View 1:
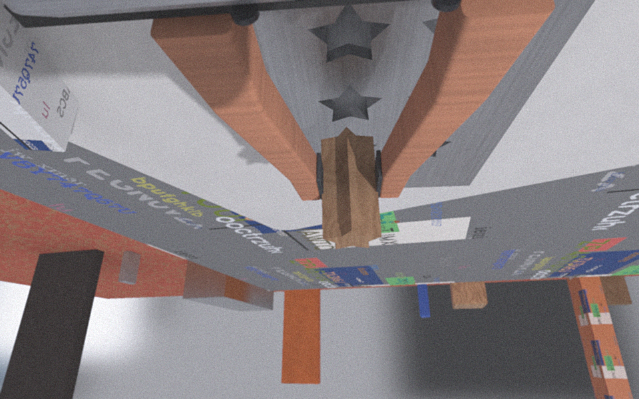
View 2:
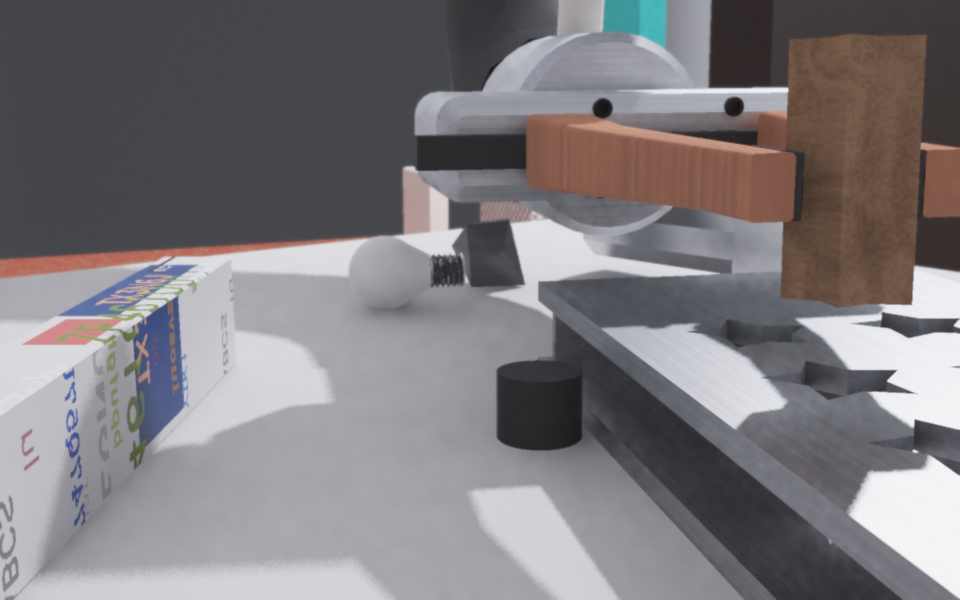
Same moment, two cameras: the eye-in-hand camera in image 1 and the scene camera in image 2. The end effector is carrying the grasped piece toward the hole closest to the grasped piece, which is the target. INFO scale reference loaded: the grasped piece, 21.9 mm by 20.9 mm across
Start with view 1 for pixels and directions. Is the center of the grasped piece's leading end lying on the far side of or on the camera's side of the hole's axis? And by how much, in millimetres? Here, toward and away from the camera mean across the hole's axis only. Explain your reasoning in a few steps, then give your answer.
View 1: leading end at (347, 142), hole at (350, 105)
View 2: leading end at (848, 299), hole at (841, 379)
Let g be the gap along the axis, d the offset away from view 1's camera, and s the offset to the right in view 1
s ≈ -1.8 mm
In view 1 it looks 15.2 mm out along the axis: 0.81 g + 0.58 d = 15.2
In view 2 it looks 14.1 mm out along the axis: 0.97 g - 0.22 d + 0.12 s = 14.1
Solving: g = 15.7 mm, d = 4.2 mm
Answer: 4.2 mm to the far side
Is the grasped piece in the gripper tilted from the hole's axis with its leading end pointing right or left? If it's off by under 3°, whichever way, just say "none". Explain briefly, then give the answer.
Leading end at (347, 142)
30 mm back along its center line: (350, 206)
If it were straight, that would be at (349, 207)
The difference has a component of 1.3 px right
At about 2.52 px/mm, that's 1.3 / 2.52 = 0.5 mm
Its tail end leans asin(0.5 / 30) = 1° that way, so its leading end points left
Answer: none
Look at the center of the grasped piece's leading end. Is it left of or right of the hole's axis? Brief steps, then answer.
Leading end at (347, 142), hole at (350, 105)
Gap along the axis ≈ 15.8 mm
Pushed straight in, it lands at (346, 111)
Its miss has a component of 4.1 px left
Scale that way ≈ 2.28 px/mm
Offset = 4.1 / 2.28 = 1.8 mm
Answer: left
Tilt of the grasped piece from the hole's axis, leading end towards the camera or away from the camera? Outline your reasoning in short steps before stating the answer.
If it were straight, the grasped piece would be seen about 60° from end-on
It's seen about 56° from end-on
Its tail end leans 60 - 56 = 4° towards the camera, so its leading end points away from the camera
Answer: away
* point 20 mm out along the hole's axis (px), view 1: (351, 146)
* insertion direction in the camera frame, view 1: [0.00, -0.93, 0.38]
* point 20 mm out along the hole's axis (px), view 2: (847, 270)
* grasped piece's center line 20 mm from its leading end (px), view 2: (853, 183)
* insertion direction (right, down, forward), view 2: [0.01, 0.98, 0.19]
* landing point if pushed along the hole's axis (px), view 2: (843, 386)
